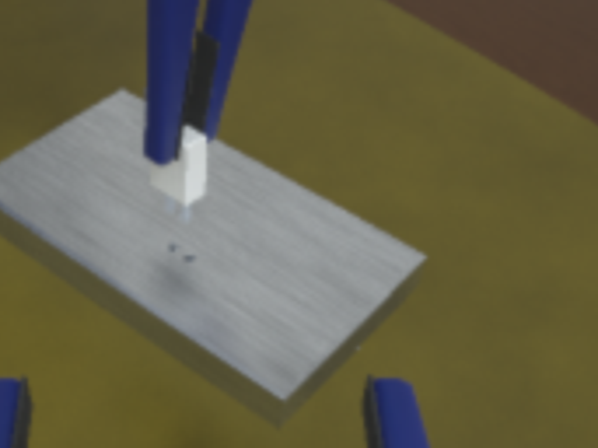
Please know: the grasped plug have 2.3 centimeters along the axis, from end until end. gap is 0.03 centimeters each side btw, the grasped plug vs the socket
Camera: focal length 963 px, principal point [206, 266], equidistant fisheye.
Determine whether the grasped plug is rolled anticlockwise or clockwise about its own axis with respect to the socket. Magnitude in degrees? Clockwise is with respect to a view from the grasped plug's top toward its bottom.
Hard to tell from this view: probably between 10.0 degrees clockwise and 32.0 degrees anticlockwise. A closer look or another angle would help.
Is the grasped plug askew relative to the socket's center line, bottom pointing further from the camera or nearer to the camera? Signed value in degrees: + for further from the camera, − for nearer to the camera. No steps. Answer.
-2.9
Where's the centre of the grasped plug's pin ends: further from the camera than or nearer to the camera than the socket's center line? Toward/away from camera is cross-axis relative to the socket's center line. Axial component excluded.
further
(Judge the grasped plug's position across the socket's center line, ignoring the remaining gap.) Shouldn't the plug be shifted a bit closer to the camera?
Yes
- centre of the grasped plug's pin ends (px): [177, 215]
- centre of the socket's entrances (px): [180, 252]
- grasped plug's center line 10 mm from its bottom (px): [177, 180]
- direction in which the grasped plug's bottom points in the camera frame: [-0.02, 0.75, 0.67]
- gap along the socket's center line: 7.8 mm
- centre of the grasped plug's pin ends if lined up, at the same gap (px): [181, 227]
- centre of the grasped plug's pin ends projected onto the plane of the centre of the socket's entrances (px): [177, 240]
